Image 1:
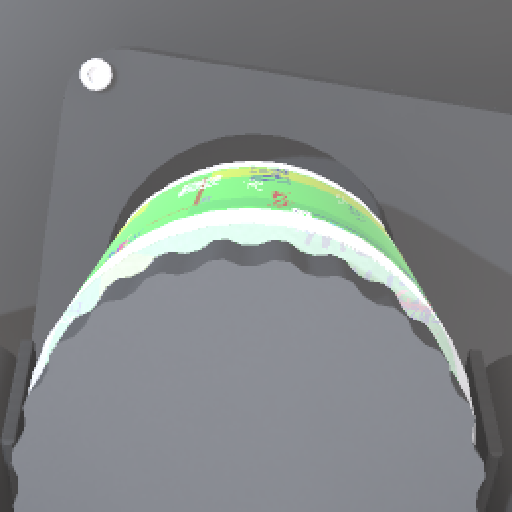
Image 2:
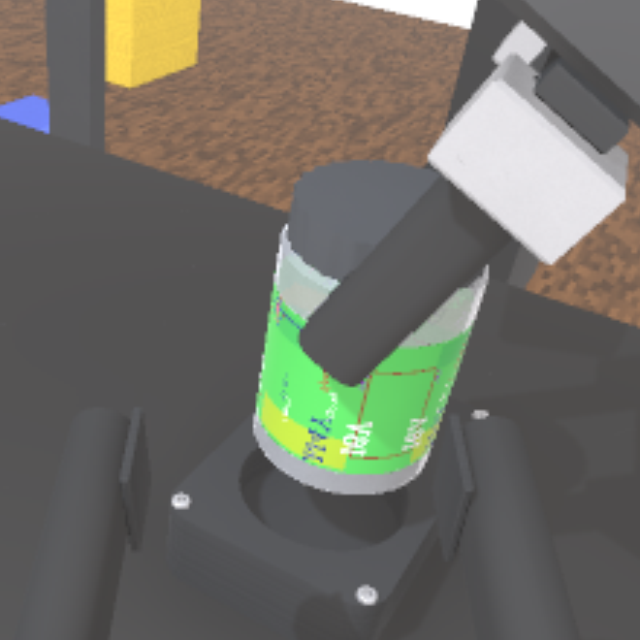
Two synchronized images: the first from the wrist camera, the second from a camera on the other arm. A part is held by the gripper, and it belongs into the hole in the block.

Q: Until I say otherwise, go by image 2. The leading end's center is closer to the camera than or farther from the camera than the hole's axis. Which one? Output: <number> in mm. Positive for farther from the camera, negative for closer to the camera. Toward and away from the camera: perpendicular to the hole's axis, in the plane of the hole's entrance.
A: -0.4
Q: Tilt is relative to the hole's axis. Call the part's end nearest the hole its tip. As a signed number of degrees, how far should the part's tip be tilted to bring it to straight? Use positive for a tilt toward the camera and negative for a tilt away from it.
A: +1.9°
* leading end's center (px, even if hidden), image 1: (251, 319)
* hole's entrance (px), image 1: (250, 285)
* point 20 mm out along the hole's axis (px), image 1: (252, 308)
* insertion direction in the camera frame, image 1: [0.06, -0.30, 0.95]
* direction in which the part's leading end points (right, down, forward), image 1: [0.09, -0.31, 0.95]
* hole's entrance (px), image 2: (324, 487)
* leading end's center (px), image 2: (339, 437)
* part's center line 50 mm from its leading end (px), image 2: (371, 304)
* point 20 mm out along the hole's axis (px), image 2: (334, 442)
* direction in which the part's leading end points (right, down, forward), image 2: [-0.09, 0.74, 0.66]
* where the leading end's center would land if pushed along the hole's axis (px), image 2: (327, 489)
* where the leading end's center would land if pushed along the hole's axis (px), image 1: (248, 291)
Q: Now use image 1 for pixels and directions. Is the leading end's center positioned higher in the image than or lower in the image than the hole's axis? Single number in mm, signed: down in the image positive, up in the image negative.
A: 1.2
